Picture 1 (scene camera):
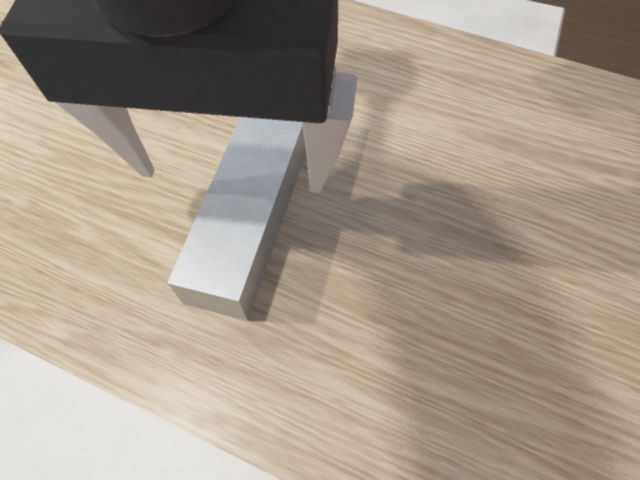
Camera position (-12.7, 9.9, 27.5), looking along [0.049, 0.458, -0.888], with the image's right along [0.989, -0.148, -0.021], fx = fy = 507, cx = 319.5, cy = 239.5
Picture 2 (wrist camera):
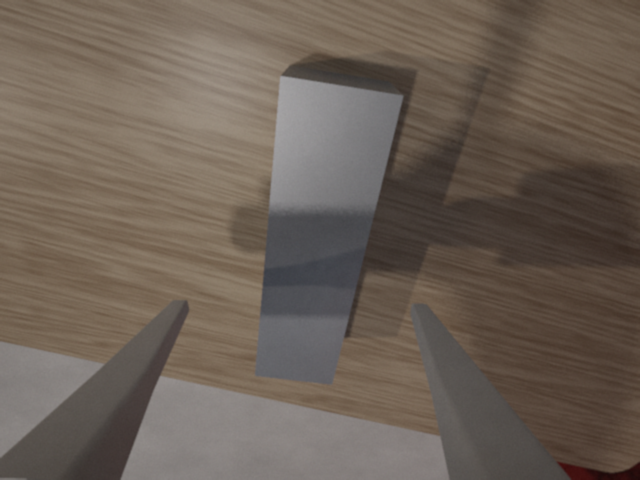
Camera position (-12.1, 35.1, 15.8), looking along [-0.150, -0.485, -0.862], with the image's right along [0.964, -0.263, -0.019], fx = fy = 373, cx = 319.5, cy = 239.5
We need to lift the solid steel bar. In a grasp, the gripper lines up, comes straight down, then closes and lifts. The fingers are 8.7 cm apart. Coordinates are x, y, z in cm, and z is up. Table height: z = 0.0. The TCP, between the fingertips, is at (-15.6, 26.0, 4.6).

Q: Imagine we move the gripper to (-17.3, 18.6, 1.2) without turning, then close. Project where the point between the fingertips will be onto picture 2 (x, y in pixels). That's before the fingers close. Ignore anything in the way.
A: (313, 370)

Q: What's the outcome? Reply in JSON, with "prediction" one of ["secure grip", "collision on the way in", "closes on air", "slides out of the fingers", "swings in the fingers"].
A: {"prediction": "closes on air"}
